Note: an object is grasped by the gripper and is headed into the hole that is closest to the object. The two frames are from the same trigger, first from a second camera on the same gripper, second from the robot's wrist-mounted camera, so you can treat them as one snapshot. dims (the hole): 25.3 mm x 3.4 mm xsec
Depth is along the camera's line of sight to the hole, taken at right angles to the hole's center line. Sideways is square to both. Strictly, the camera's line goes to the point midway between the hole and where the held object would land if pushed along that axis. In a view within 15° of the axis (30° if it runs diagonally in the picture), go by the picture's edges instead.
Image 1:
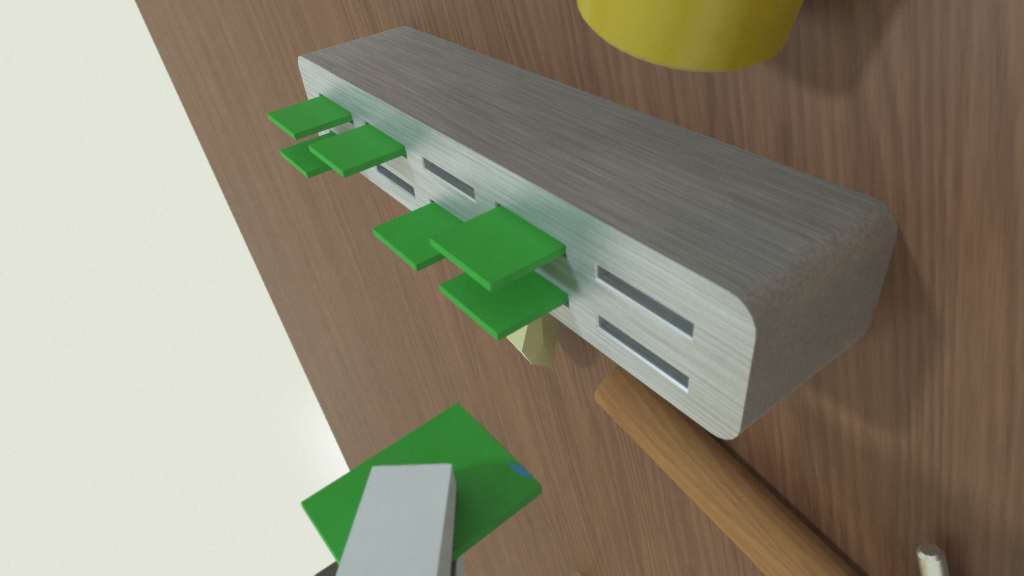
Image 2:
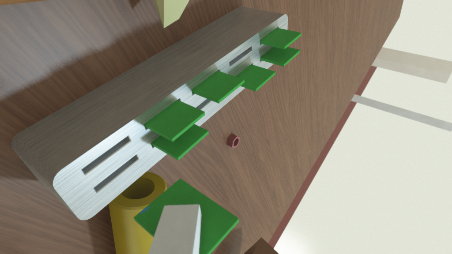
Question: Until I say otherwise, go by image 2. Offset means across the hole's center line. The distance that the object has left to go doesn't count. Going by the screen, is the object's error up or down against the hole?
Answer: The error is down on the screen.
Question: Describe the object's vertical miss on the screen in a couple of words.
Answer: Too far down
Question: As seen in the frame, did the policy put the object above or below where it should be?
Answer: Below
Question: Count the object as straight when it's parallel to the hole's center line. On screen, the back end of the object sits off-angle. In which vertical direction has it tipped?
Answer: Down
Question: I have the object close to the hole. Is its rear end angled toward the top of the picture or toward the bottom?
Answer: Bottom
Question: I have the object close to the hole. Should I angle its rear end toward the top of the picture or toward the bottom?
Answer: Top
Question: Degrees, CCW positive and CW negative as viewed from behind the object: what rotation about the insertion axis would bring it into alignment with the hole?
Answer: 3°
